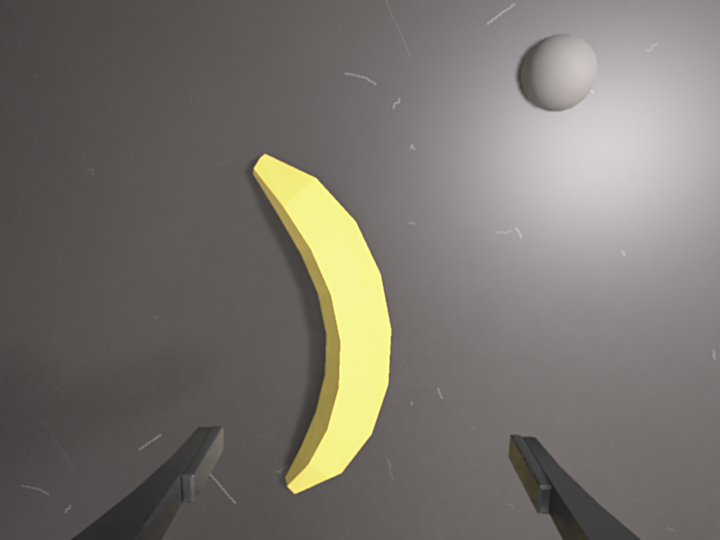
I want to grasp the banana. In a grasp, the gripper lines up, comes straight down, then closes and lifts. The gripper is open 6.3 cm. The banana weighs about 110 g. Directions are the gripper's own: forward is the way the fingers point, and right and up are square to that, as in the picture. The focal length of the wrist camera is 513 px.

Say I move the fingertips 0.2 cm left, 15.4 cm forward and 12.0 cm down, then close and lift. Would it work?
No

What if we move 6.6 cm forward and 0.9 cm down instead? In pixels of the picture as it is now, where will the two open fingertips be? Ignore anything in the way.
(276, 370) and (456, 375)

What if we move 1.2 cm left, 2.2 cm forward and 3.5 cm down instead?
(205, 516) and (434, 524)

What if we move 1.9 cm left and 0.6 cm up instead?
(136, 408) and (422, 417)

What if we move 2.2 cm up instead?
(221, 340) and (515, 348)

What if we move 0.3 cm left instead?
(209, 436) and (493, 445)

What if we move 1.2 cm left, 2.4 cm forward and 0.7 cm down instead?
(206, 418) and (439, 425)

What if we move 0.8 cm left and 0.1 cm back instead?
(184, 439) and (472, 447)
